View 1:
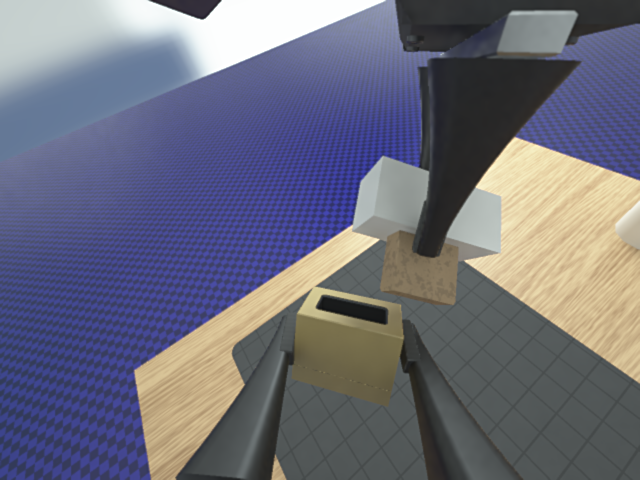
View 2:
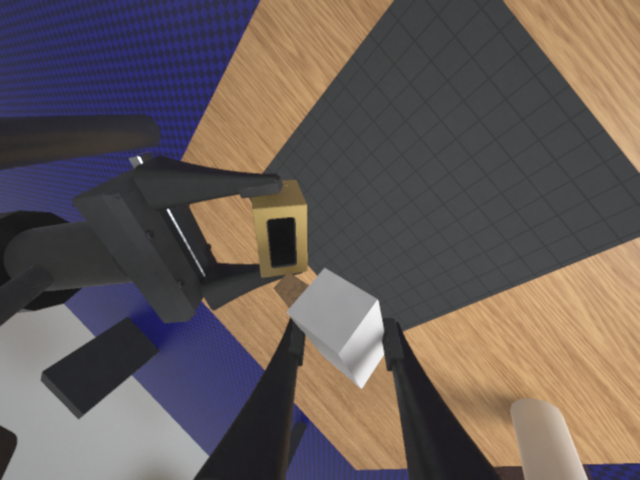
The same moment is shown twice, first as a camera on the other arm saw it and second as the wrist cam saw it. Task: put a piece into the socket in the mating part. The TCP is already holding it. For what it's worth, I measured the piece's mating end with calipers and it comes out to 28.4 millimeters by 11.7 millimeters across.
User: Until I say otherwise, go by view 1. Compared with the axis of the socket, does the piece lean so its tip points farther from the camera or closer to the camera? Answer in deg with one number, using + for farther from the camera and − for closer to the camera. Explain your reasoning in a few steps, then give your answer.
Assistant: If it were straight, the piece would be seen about 64° from end-on
It's seen about 97° from end-on
Its rear end leans 97 - 64 = 33° farther from the camera, so its tip points closer to the camera
Answer: -33
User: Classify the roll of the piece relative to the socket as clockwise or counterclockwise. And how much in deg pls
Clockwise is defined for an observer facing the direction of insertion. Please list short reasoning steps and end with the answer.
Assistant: Across its tip, its midline runs from (386,290) to (444,305)
Matched to the socket, that would run from (383,292) to (451,304)
So it's rolled about 23° counterclockwise
Answer: 23° counterclockwise
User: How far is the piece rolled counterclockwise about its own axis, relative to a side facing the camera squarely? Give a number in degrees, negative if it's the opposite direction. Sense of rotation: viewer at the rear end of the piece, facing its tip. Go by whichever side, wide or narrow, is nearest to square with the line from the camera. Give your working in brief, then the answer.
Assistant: Across its tip, its midline runs from (386,290) to (444,305)
Square to the camera, that would run from (383,292) to (452,304)
So it's rolled about 32° counterclockwise
Answer: 32
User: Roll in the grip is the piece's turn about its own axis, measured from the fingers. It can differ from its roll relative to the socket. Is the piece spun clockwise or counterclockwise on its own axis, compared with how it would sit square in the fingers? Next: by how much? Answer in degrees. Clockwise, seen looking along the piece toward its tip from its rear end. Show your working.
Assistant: Across its tip, its midline runs from (386,290) to (444,305)
Square in the fingers, that would run from (383,292) to (451,304)
So it's rolled about 24° counterclockwise
Answer: 24° counterclockwise
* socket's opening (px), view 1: (352,308)
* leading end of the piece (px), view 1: (416,298)
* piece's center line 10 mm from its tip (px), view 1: (418,274)
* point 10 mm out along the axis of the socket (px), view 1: (355,288)
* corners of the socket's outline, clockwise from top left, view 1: (323,294), (386,308), (386,324), (316,308)
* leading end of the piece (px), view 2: (289,292)
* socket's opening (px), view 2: (282,244)
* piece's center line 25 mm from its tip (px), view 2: (323,317)
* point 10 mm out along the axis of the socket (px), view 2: (285,255)
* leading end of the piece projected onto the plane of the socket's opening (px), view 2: (287,279)
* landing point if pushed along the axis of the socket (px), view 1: (411,319)
